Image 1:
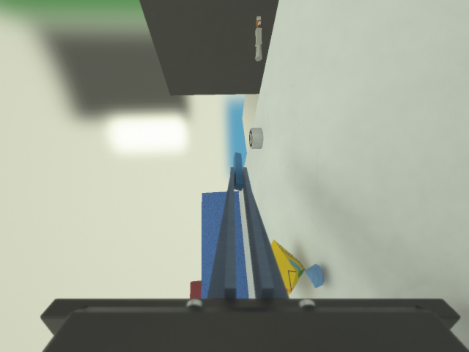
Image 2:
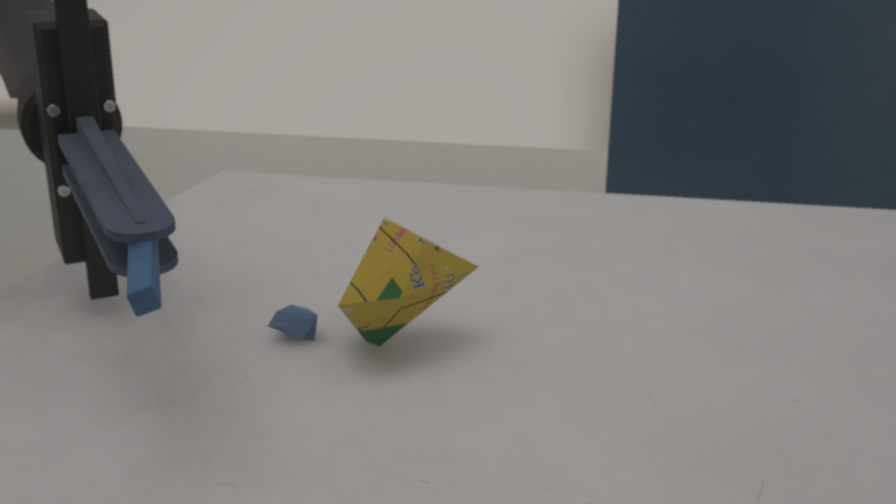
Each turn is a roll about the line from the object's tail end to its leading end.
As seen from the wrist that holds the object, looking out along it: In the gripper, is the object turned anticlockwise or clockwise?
Clockwise
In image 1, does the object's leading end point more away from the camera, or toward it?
Away
